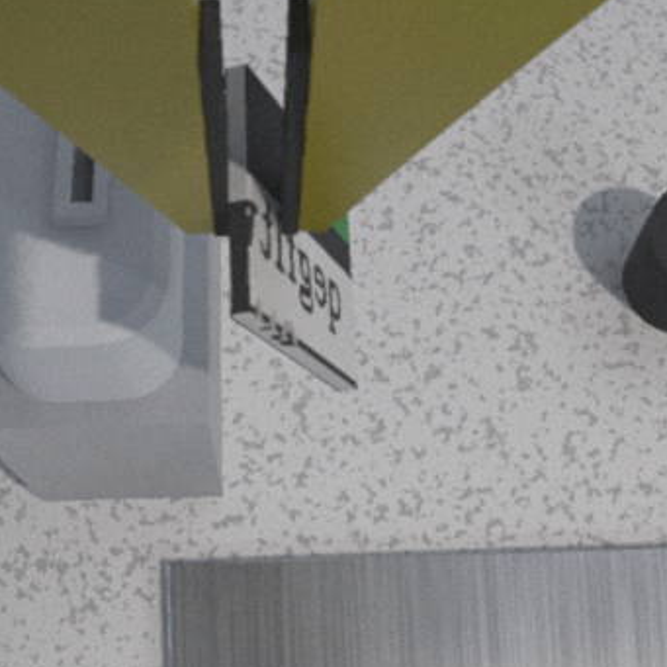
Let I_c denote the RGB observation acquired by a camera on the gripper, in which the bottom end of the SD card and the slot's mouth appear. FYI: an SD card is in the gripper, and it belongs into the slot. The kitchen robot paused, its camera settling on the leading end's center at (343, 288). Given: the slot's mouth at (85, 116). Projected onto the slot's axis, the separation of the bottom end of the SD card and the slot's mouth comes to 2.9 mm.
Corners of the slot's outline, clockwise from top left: (81, 39), (101, 38), (91, 200), (70, 201)
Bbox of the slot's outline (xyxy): [70, 38, 101, 201]
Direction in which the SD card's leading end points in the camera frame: [0.31, 0.04, 0.95]
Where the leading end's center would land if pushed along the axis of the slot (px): (342, 298)

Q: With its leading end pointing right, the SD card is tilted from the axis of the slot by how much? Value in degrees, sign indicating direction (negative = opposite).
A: +21.0

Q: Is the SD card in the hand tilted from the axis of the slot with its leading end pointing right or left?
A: Right

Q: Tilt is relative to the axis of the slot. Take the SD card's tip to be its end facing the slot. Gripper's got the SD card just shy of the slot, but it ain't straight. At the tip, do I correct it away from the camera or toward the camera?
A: Toward

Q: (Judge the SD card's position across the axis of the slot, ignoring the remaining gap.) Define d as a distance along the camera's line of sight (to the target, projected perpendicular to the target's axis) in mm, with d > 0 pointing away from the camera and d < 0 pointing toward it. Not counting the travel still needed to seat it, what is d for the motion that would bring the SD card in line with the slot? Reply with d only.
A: 28.7

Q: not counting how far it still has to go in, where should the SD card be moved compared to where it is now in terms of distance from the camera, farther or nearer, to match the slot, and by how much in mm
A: farther, 28.7 mm

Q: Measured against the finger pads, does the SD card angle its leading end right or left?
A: Right

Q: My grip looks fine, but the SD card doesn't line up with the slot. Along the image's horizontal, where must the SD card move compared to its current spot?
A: To the left of it.

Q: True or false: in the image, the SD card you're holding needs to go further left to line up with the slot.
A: True
